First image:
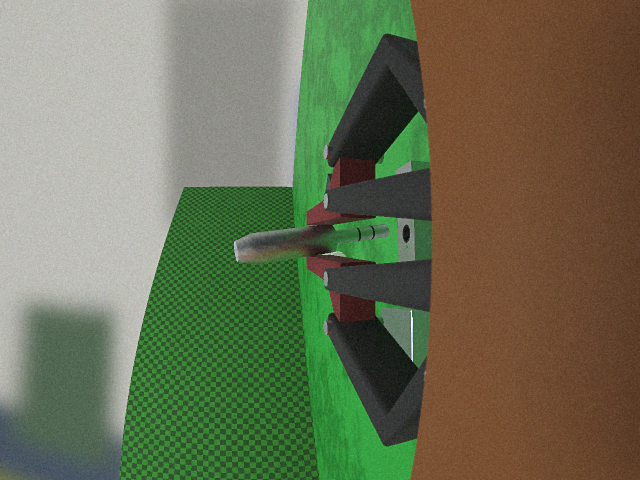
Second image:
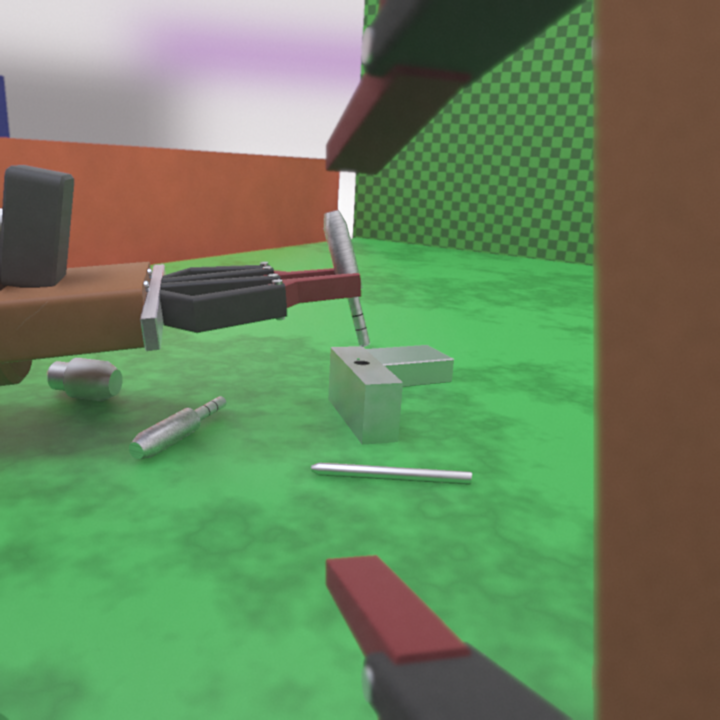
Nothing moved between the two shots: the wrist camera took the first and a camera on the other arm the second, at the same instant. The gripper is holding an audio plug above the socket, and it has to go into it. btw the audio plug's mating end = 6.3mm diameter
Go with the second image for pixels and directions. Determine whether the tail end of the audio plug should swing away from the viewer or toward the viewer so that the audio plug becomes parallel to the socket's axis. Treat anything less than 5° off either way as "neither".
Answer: neither

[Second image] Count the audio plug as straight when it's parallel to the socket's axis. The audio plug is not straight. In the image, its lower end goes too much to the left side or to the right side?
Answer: right

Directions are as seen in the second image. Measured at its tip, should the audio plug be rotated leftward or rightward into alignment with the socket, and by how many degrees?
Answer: Leftward, 17°

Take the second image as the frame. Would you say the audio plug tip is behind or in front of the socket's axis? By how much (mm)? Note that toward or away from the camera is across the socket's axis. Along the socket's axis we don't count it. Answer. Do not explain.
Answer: in front, 1.3 mm

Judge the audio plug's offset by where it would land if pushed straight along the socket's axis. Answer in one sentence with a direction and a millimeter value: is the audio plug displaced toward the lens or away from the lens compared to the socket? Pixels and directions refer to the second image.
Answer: It is displaced 1.3 mm toward the lens.

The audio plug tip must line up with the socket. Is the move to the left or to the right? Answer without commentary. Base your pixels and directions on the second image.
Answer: left

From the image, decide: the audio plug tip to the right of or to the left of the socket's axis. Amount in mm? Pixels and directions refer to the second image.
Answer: right, 1.1 mm
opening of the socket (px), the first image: [406, 233]
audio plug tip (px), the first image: [386, 230]
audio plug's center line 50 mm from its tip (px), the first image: [286, 244]
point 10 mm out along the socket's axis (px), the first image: [387, 233]
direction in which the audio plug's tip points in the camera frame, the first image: [0.90, -0.13, 0.41]
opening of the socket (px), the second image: [361, 362]
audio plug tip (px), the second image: [365, 345]
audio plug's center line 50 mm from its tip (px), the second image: [342, 252]
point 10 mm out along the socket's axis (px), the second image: [363, 344]
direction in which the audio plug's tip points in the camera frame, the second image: [0.24, 0.94, 0.23]
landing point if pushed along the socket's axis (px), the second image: [363, 363]
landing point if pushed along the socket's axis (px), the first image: [405, 230]

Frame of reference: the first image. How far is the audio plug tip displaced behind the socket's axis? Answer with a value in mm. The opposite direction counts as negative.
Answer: 0.7
